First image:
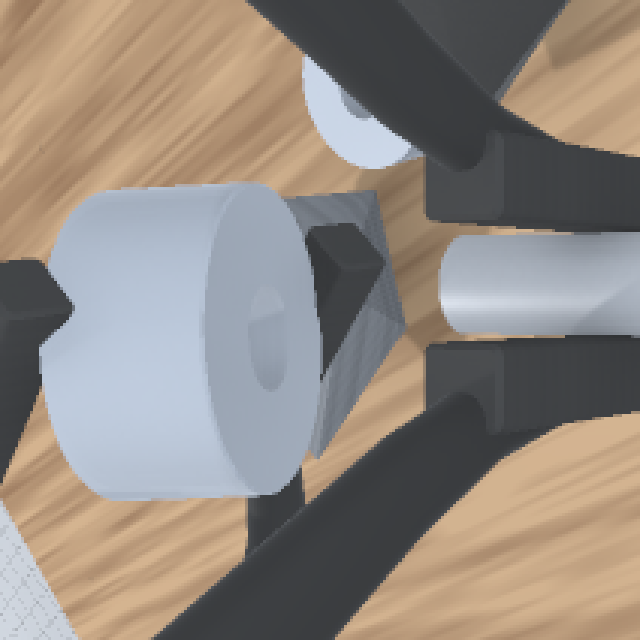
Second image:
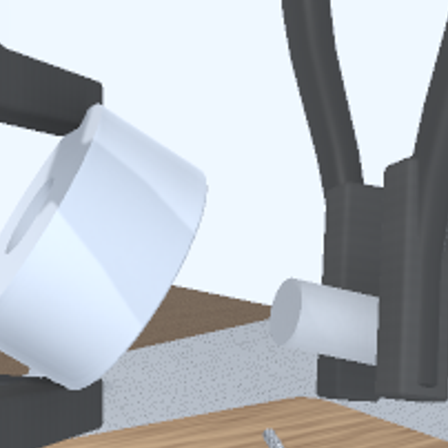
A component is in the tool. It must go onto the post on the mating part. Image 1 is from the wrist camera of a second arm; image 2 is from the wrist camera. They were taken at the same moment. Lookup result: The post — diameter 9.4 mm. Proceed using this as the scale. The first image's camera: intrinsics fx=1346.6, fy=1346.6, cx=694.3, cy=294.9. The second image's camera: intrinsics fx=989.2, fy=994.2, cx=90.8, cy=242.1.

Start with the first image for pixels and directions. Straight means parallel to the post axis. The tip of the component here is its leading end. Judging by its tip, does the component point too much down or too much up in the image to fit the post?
up
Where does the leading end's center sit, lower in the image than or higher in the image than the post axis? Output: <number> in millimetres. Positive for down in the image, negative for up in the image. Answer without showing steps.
5
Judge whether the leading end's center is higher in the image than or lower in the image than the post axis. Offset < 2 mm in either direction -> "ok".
lower
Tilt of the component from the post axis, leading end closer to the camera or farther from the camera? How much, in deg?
farther, 18°
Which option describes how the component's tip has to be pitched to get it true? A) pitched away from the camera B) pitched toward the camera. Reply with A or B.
B
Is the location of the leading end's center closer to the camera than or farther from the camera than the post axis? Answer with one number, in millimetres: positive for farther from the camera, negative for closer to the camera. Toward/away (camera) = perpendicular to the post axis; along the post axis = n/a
1
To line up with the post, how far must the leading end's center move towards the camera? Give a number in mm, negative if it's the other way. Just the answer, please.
1
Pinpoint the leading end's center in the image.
(269, 338)
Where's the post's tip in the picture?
(465, 284)
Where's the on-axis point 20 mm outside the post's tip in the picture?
(294, 285)
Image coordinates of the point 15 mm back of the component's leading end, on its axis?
(128, 345)
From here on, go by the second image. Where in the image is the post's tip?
(285, 311)
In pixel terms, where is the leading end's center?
(132, 278)
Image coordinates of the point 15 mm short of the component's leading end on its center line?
(32, 217)
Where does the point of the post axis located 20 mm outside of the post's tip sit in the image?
(149, 282)
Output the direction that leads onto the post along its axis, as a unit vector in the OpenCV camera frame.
[0.95, 0.21, 0.23]
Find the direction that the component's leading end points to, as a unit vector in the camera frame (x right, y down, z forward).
[0.83, 0.51, 0.21]
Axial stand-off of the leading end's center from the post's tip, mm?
24 mm
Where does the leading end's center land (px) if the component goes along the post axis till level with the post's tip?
(302, 315)
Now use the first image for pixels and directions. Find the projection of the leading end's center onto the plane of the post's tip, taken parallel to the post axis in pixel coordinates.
(470, 340)
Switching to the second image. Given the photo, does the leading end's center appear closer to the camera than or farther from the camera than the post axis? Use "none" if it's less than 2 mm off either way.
closer
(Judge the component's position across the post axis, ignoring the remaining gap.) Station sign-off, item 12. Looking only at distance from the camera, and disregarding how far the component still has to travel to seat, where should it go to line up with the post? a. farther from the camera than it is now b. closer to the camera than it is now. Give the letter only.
a
